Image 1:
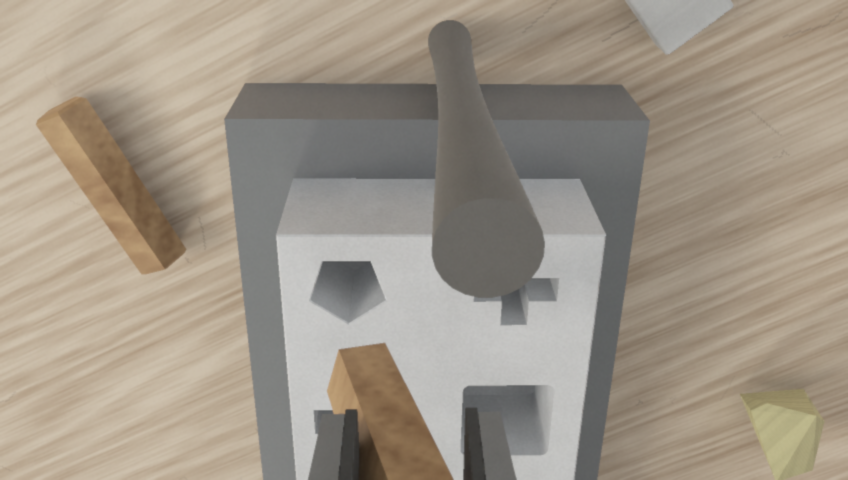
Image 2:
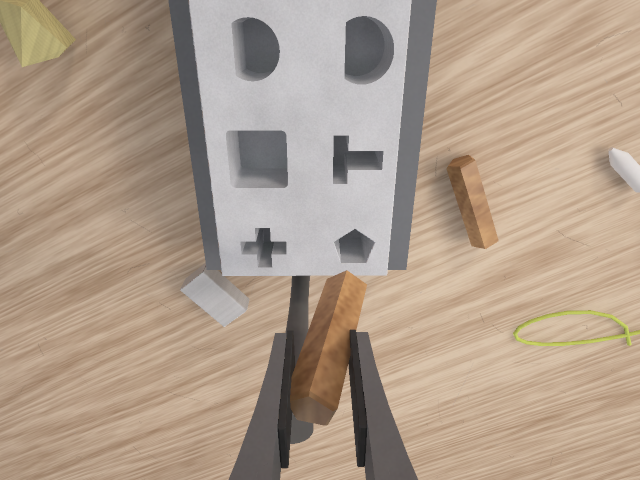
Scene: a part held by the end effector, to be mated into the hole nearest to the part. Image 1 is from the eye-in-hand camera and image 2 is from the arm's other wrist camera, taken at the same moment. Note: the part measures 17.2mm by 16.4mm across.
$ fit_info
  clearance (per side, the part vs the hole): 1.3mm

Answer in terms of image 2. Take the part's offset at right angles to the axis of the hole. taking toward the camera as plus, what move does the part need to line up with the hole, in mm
-1.8 mm

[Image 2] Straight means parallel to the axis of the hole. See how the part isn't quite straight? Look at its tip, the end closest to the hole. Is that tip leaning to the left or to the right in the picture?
Right

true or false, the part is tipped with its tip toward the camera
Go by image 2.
true

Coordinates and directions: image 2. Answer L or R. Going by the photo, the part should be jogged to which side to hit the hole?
R
